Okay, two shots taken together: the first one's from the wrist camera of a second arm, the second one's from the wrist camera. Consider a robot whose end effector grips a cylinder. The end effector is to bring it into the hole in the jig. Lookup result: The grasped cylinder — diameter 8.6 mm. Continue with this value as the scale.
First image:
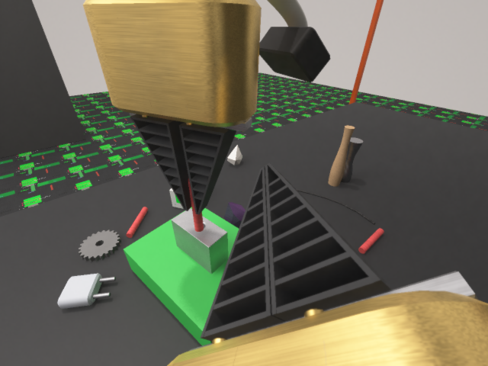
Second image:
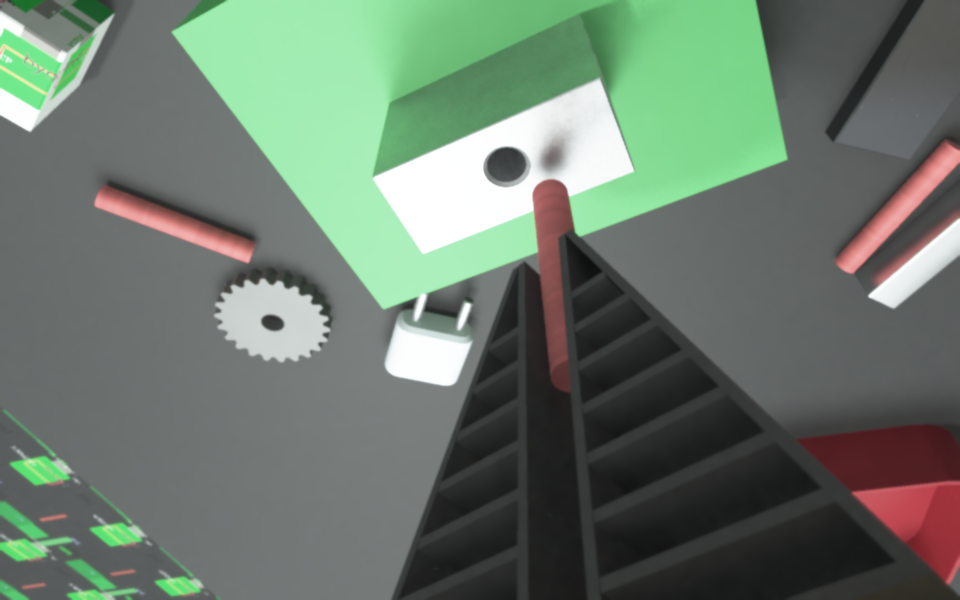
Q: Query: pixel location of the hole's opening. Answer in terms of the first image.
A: [200, 225]

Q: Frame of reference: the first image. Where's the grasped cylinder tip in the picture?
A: [199, 228]

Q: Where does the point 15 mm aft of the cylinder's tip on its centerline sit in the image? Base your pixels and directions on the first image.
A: [197, 217]

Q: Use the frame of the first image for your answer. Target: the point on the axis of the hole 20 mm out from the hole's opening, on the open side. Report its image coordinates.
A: [198, 210]

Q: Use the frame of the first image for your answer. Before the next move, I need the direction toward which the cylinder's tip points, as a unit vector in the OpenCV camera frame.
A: [-0.02, 0.83, 0.56]

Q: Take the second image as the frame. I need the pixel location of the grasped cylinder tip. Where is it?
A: [550, 194]

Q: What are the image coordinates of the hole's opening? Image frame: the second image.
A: [506, 167]

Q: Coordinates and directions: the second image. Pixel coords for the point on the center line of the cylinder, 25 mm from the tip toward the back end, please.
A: [559, 260]

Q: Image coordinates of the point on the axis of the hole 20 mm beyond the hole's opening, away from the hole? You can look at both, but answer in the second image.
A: [509, 214]

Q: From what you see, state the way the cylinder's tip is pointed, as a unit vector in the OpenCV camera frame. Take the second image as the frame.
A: [0.00, -0.66, 0.75]

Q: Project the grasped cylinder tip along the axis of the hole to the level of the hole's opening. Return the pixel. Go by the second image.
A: [548, 180]

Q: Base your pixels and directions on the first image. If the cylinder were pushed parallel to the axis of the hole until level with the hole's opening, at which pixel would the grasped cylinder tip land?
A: [199, 233]

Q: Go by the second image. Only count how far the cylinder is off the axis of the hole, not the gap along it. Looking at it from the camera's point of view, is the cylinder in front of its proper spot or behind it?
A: behind

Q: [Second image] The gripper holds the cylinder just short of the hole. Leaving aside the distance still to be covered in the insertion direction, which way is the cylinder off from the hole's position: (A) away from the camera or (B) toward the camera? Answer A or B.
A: A

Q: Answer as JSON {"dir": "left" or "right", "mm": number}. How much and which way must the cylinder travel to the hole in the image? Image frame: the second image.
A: {"dir": "left", "mm": 9.5}

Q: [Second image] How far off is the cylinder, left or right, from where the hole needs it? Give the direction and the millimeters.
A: 9.5 mm right

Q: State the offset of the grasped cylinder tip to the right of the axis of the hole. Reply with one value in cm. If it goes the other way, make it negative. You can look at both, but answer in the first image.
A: -0.17

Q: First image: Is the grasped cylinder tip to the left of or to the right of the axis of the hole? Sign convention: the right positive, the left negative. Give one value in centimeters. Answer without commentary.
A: -0.17

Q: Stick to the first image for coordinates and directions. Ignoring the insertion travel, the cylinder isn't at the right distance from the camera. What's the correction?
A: Move it farther from the camera.
